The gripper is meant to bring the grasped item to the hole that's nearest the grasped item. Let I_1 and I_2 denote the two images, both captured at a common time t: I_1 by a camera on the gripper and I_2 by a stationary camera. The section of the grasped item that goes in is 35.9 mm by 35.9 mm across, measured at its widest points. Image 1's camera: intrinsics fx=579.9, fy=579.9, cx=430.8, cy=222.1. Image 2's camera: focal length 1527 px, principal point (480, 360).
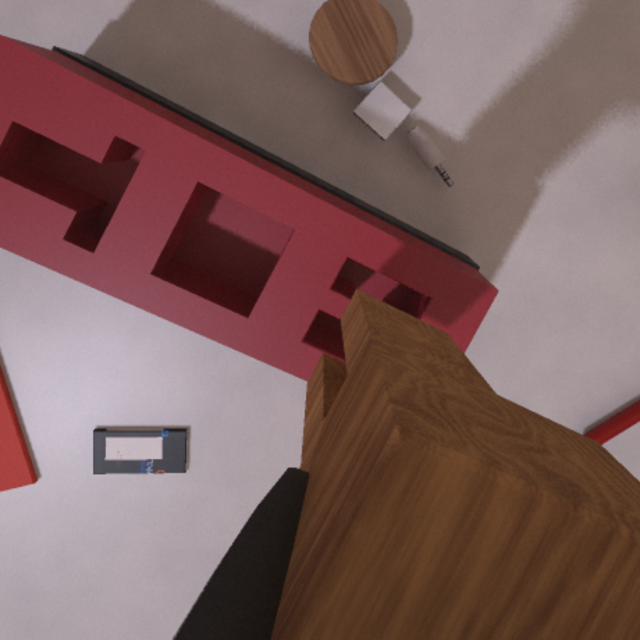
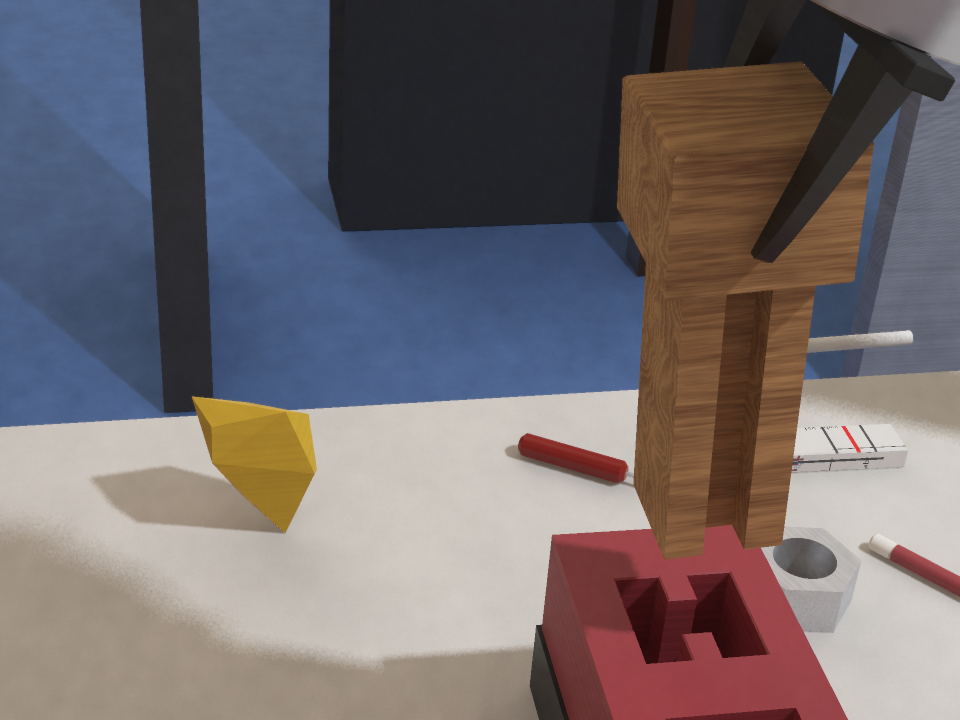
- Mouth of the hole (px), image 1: (367, 319)
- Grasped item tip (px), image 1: (378, 357)
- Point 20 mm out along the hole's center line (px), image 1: (370, 336)
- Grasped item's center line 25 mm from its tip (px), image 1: (386, 382)
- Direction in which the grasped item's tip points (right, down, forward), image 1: [-0.18, -0.07, 0.98]
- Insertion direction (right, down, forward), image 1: [-0.16, -0.15, 0.98]
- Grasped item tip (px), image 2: (705, 513)
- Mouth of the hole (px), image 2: (689, 615)
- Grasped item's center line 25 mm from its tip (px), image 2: (711, 448)
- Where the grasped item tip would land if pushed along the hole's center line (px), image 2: (688, 610)
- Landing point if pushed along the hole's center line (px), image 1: (371, 322)
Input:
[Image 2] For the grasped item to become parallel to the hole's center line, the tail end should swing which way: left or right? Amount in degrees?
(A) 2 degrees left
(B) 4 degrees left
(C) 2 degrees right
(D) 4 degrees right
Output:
D
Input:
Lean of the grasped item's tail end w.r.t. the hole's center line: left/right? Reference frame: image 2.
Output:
Left
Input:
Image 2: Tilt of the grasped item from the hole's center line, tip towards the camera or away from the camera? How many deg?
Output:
3 degrees away
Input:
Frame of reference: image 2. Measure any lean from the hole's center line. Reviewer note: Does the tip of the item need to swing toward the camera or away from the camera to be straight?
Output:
The tip needs to swing 3° toward the camera.
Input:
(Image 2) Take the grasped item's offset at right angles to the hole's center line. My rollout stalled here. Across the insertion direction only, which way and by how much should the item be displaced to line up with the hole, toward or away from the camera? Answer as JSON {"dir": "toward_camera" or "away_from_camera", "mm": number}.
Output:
{"dir": "toward_camera", "mm": 2}
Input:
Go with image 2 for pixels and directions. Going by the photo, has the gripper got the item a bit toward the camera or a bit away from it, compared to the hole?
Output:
A bit away from the camera, 2 mm.
